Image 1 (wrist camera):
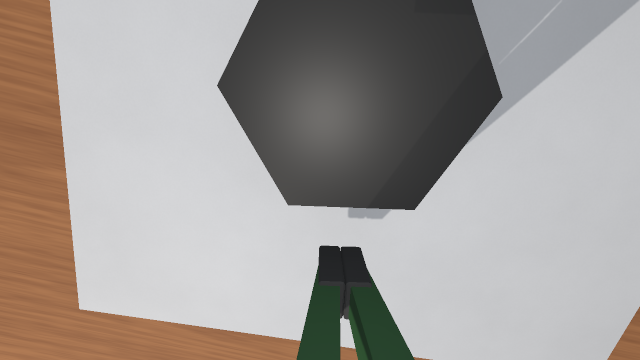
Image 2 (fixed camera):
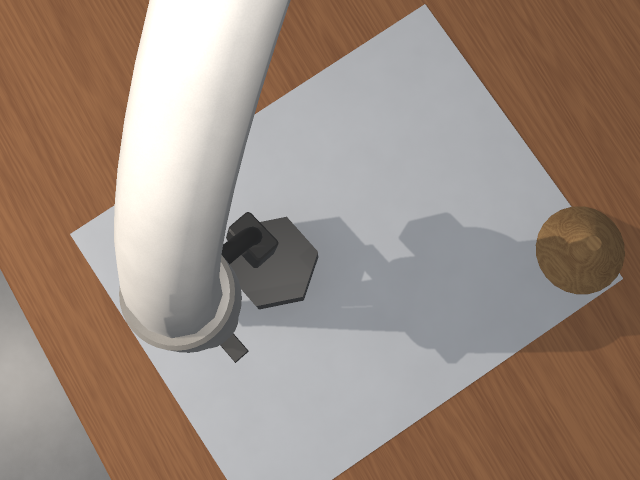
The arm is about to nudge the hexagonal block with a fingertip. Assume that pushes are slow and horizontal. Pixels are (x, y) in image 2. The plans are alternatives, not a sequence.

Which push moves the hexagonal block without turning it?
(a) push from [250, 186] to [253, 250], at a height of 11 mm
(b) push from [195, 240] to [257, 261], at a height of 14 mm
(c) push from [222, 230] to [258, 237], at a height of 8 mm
(b)
